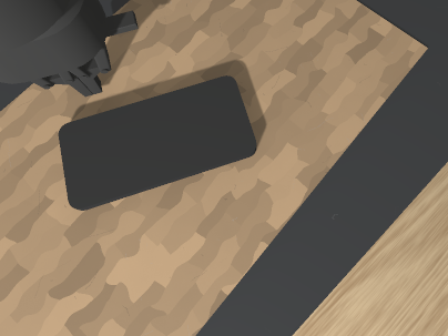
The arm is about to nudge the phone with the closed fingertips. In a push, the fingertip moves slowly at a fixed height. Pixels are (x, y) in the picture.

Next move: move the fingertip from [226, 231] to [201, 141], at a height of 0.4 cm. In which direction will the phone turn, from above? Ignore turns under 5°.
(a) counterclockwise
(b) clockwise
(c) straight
a
